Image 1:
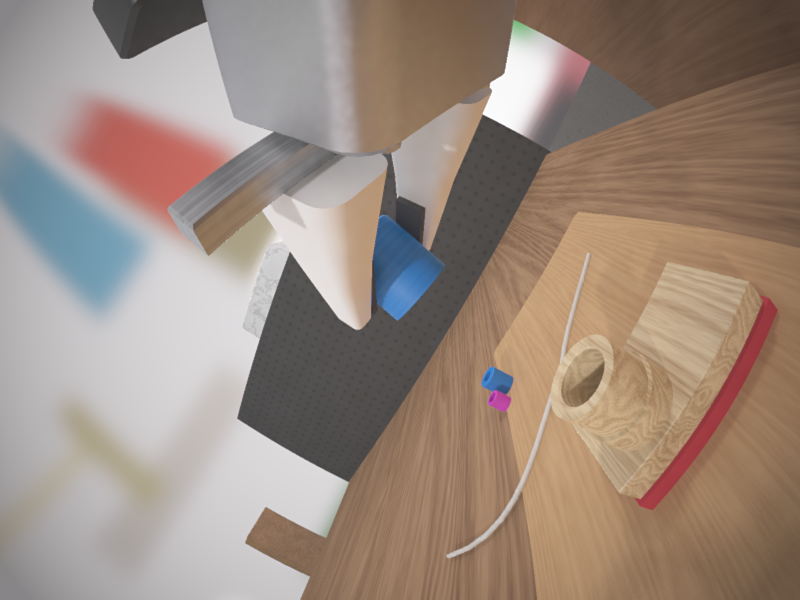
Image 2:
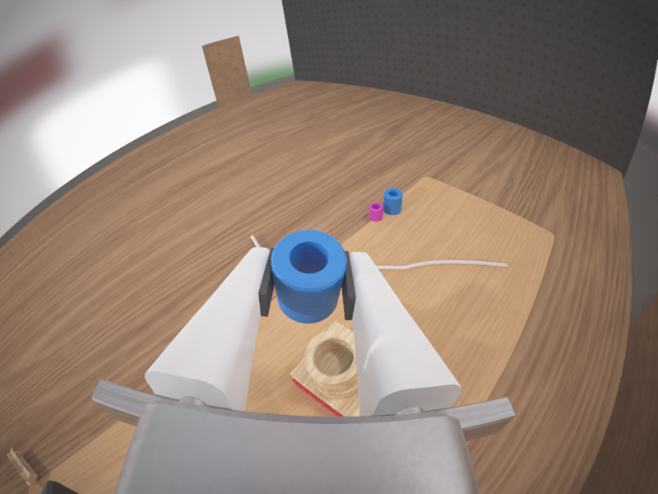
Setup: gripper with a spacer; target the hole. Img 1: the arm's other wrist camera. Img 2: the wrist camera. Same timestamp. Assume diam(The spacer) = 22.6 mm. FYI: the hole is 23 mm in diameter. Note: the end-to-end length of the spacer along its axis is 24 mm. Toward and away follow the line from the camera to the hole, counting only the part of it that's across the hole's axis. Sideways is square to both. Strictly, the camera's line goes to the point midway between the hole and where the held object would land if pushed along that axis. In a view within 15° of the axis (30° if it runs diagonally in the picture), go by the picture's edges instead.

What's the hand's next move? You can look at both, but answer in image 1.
Swing the spacer's rear end 14° toward the bottom of the picture and 3° to the near side, pivoting on its leading end. Then push it straight in.
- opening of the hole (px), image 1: (580, 376)
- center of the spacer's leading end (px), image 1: (420, 292)
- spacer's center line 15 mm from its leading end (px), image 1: (383, 260)
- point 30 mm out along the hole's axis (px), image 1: (516, 342)
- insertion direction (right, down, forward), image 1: [0.89, 0.45, 0.05]
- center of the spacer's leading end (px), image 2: (307, 295)
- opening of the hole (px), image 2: (333, 355)
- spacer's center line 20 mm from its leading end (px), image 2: (308, 264)
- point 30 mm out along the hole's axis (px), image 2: (324, 334)
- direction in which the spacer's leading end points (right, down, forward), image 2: [-0.06, 0.62, 0.78]
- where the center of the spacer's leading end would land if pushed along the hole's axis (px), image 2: (333, 355)
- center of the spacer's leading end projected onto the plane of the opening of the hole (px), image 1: (580, 376)
